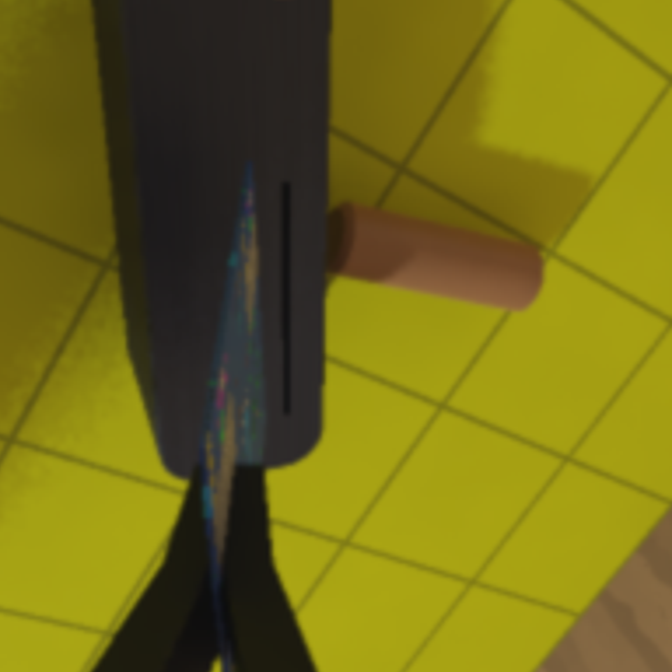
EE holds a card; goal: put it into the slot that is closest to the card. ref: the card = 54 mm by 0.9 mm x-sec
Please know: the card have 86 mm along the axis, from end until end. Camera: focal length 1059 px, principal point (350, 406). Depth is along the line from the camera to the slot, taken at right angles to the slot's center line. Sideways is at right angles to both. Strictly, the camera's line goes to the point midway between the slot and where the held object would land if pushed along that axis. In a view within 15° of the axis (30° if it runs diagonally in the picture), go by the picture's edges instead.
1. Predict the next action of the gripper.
Tilt the card's tail end 15° right and 8° away from the camera, pivoting on its tip. Shift the card 4 mm right and 14 mm away from the camera. Then push it straight in.

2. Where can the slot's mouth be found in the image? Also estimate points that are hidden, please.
(286, 306)

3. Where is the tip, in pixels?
(256, 299)

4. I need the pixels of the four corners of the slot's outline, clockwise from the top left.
(281, 185), (289, 184), (290, 411), (283, 412)

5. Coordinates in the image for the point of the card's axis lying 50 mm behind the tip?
(239, 454)

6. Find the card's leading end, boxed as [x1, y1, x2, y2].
[247, 168, 265, 412]

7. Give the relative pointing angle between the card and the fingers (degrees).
0°

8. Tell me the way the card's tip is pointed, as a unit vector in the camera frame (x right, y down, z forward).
[-0.02, -0.55, 0.84]

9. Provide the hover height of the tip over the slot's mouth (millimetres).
16 mm

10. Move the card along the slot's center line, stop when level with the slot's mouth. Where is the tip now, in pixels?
(237, 263)

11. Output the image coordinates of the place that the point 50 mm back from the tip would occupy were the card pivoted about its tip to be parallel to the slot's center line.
(337, 449)

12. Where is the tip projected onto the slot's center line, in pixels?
(307, 343)
